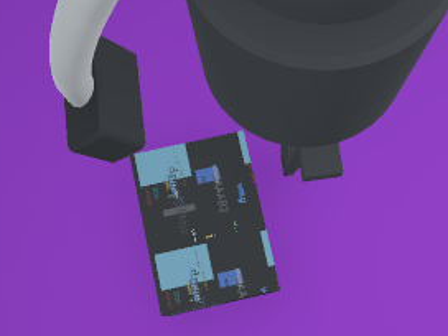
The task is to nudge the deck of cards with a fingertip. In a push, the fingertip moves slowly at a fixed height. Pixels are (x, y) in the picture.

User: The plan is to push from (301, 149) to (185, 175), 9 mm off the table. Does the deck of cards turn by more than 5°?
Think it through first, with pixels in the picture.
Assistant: In the picture, it goes mostly left.
The center of mass is at (205, 224).
The push's line passes above the center of mass.
Pushing left, above the center of mass, turns it counterclockwise.
Answer: Yes
